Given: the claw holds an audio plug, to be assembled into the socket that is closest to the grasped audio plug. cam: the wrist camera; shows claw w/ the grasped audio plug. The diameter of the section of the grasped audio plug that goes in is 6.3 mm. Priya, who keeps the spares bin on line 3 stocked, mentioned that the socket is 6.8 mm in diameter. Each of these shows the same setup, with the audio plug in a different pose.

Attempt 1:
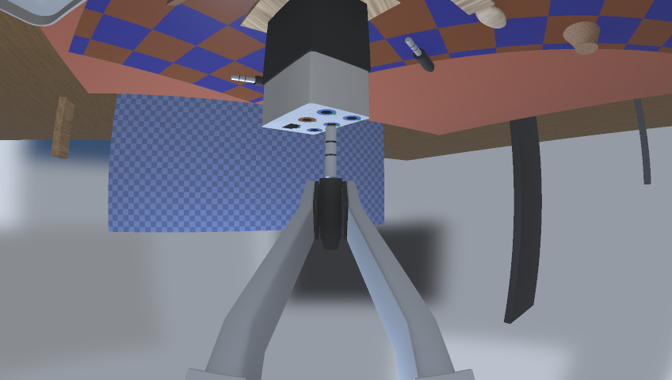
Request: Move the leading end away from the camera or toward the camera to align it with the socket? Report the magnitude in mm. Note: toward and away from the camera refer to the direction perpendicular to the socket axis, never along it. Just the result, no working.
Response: Away, 3 mm
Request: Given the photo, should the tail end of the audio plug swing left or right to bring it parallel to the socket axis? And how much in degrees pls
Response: 0°
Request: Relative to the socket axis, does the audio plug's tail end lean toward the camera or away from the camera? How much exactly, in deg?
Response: Toward, 2°
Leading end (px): (330, 126)
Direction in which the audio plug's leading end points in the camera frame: [0.00, -1.00, 0.07]

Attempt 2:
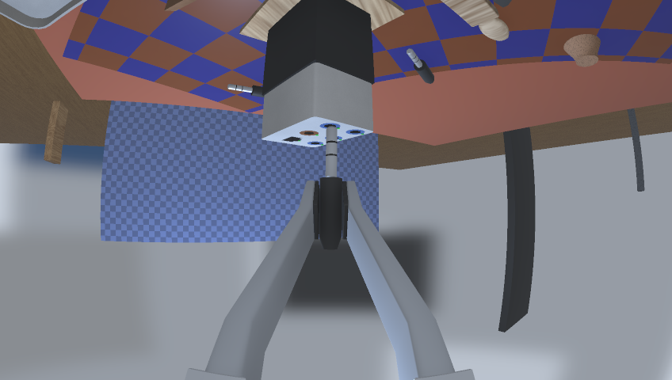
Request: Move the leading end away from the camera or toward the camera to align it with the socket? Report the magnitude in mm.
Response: Toward, 2 mm
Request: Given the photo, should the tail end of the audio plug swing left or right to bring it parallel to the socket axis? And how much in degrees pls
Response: Right, 1°
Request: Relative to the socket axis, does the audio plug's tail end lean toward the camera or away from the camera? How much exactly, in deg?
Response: Toward, 3°
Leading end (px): (331, 127)
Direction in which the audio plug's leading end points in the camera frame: [0.01, -0.99, 0.12]

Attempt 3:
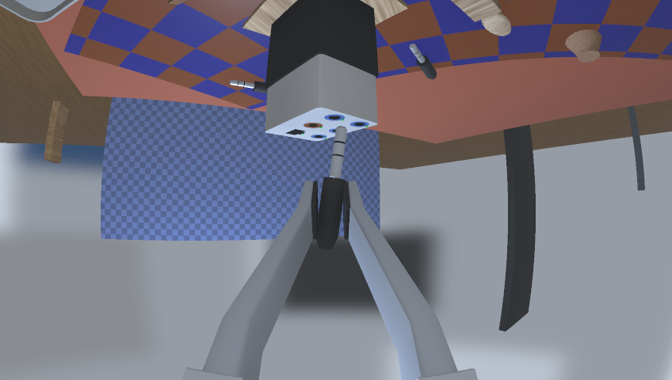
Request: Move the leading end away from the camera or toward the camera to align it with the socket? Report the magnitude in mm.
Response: Toward, 2 mm
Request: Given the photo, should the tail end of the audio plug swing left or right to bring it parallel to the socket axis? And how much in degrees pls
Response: Right, 8°
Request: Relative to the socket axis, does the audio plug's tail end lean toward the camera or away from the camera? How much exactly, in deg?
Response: Toward, 1°
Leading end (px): (341, 127)
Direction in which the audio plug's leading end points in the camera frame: [0.14, -0.99, 0.08]

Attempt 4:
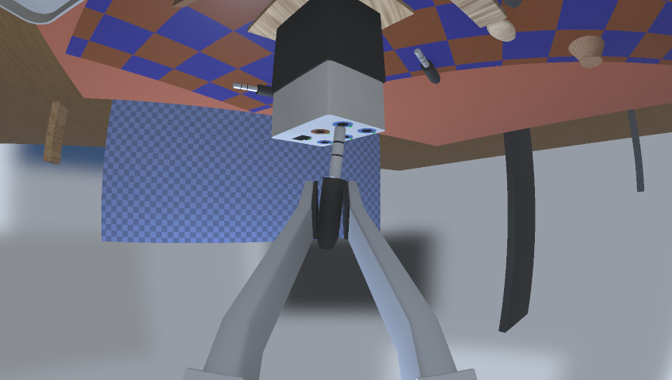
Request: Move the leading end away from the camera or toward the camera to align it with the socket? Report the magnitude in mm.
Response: Toward, 1 mm
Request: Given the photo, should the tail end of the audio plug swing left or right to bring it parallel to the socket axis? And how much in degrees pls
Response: Right, 7°
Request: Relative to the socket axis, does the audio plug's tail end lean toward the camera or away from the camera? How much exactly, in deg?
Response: 0°
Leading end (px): (340, 126)
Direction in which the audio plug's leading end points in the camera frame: [0.12, -0.99, 0.06]

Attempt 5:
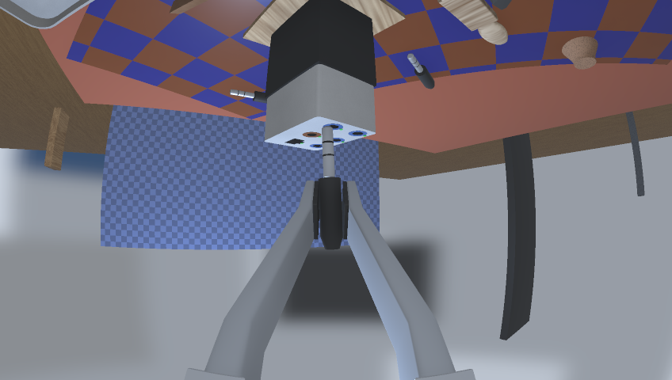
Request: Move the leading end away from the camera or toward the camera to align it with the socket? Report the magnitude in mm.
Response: 0 mm
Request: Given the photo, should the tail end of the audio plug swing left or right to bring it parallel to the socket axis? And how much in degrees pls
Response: Left, 3°
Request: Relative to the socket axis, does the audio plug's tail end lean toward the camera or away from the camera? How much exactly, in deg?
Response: 0°
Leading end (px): (327, 127)
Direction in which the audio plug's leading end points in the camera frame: [-0.04, -0.99, 0.11]

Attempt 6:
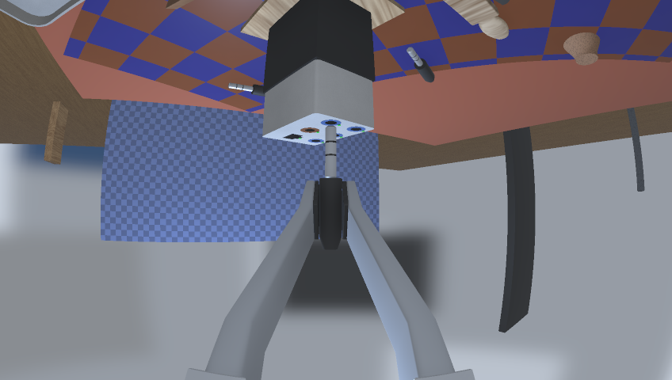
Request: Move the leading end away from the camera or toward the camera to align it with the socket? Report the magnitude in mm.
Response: 0 mm
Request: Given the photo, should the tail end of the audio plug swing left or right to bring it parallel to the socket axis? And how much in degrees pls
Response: 0°
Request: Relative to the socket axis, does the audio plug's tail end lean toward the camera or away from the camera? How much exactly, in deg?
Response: 0°
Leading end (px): (330, 126)
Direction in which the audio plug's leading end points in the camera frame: [0.00, -1.00, 0.07]

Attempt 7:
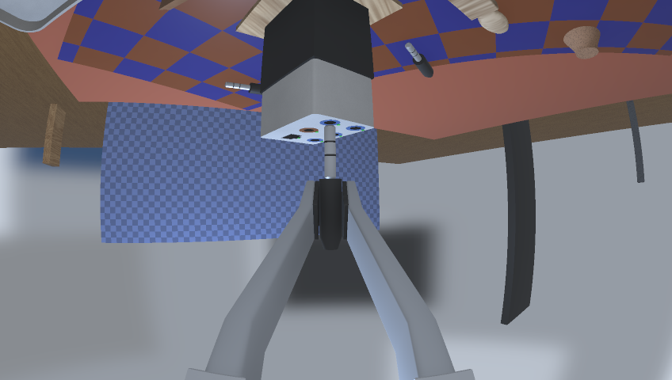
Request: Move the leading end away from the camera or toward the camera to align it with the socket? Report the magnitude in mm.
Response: 0 mm
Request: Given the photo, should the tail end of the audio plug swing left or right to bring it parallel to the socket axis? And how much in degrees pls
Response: 0°
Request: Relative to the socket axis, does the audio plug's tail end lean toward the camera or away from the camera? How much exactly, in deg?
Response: Away, 3°
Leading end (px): (329, 125)
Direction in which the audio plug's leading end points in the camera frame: [-0.01, -1.00, 0.01]
